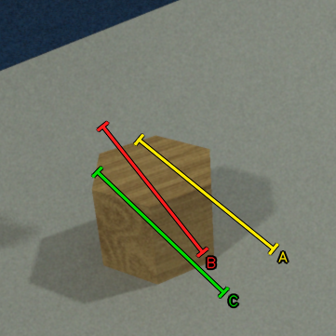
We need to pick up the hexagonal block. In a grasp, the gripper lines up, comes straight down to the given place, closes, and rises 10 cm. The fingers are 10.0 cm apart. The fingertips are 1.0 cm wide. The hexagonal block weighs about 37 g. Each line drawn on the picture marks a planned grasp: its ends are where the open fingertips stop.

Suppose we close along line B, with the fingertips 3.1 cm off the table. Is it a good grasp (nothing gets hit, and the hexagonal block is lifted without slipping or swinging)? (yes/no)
yes
